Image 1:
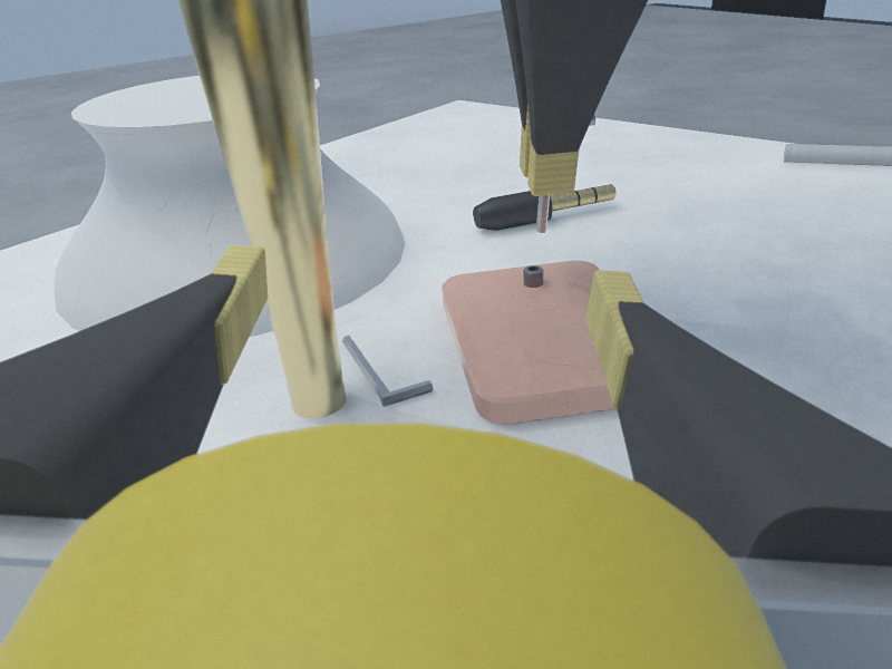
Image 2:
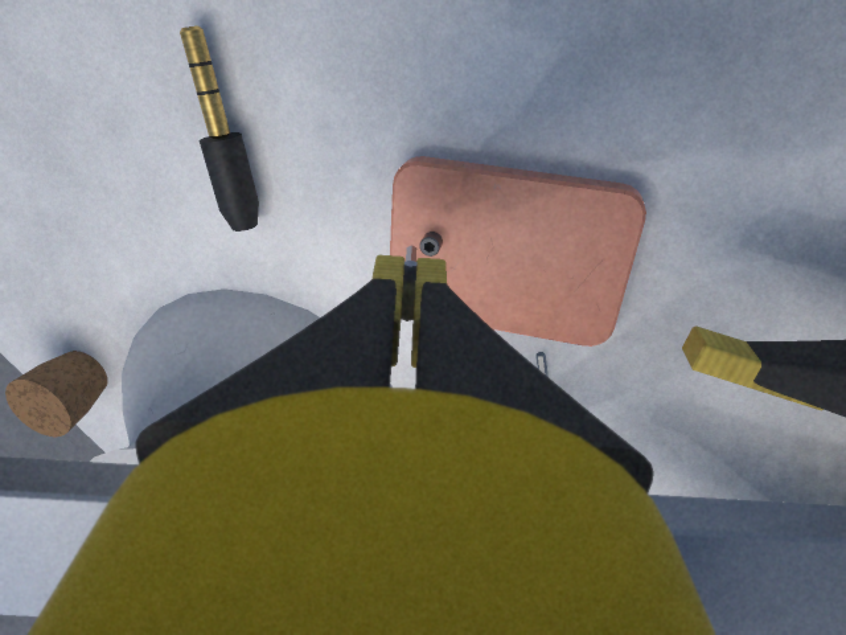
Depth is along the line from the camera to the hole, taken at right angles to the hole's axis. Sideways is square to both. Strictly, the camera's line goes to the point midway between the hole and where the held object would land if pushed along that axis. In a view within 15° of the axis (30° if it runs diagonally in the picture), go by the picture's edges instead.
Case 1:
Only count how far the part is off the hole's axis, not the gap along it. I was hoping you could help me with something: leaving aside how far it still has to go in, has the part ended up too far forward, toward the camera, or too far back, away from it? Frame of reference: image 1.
back
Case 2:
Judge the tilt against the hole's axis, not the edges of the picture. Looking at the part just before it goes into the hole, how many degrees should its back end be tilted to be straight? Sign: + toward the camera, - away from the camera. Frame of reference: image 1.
-12.1°
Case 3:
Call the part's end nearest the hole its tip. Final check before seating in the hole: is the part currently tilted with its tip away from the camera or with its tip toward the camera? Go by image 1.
It is tilted with its tip 12.1° away from the camera.
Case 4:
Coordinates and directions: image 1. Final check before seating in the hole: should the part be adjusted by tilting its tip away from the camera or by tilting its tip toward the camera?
It should be adjusted by tilting its tip 12.1° toward the camera.
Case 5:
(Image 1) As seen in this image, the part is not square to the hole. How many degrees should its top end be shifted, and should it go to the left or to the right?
3.9 degrees, to the left
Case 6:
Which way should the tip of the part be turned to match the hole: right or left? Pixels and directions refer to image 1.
Right
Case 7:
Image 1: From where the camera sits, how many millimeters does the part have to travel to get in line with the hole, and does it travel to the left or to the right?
2.4 mm, to the left
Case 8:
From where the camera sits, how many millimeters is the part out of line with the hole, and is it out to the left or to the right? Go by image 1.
2.4 mm, to the right
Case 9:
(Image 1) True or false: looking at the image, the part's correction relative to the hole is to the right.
False
